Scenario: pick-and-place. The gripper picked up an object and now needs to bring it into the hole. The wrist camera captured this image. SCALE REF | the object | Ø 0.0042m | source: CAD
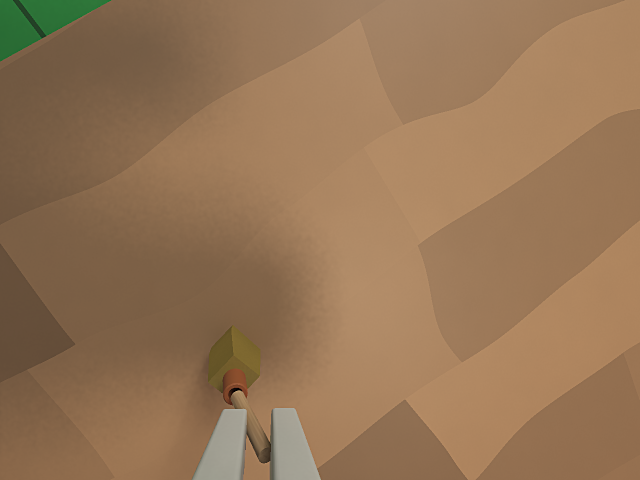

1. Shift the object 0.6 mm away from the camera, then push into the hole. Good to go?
Not yet. Swing the object's rear end 12° left, pivoting on its tip. Then make that move, and guide it straight in.
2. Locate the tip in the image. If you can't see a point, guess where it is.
(237, 397)
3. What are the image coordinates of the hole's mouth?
(235, 394)
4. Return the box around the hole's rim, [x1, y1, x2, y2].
[228, 388, 242, 401]
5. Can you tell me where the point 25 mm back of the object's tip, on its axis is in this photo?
(263, 448)
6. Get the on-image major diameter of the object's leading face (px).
15 px
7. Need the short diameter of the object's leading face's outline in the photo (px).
11 px
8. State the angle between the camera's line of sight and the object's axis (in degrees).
34°
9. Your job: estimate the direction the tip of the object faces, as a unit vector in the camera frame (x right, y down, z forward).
[-0.45, -0.16, 0.88]
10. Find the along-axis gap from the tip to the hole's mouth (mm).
2.5 mm
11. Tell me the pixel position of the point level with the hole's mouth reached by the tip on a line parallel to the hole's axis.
(237, 392)
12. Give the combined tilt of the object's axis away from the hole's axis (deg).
12°
